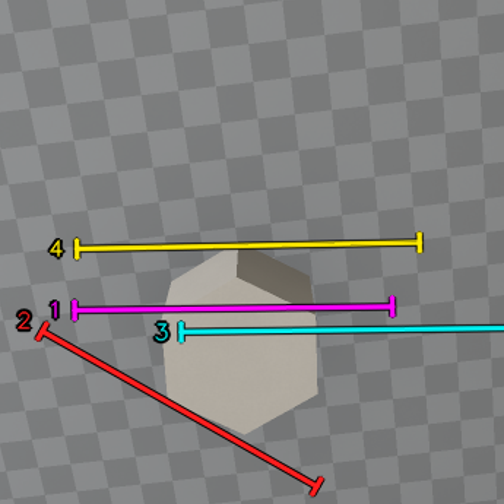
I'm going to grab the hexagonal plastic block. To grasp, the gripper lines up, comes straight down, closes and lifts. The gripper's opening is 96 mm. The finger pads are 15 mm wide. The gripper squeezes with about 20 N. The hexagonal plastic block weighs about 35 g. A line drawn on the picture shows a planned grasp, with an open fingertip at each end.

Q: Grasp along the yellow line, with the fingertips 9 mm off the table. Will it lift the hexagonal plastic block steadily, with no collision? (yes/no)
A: no
